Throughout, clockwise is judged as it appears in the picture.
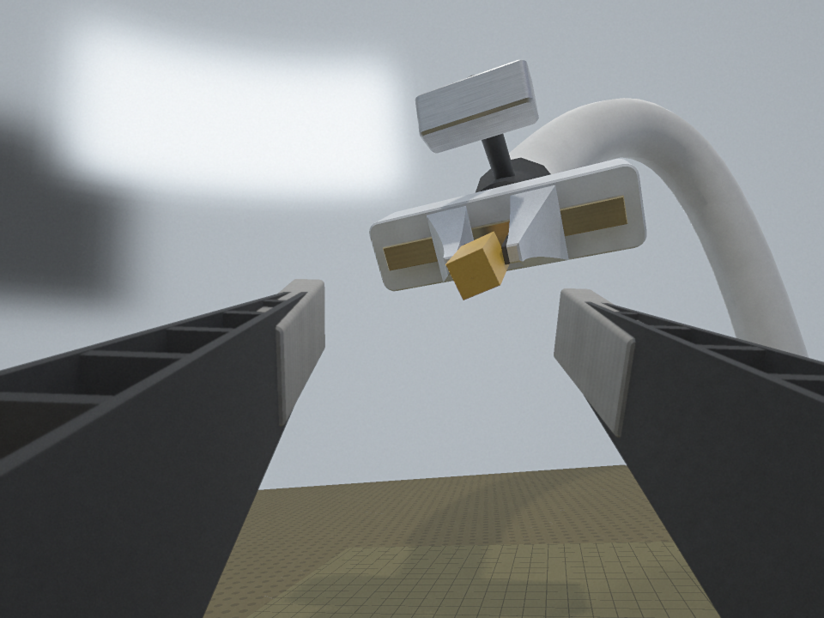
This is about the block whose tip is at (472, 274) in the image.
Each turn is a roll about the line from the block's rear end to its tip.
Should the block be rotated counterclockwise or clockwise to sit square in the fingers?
Clockwise
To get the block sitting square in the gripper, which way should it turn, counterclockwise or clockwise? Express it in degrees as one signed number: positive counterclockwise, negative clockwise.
-13
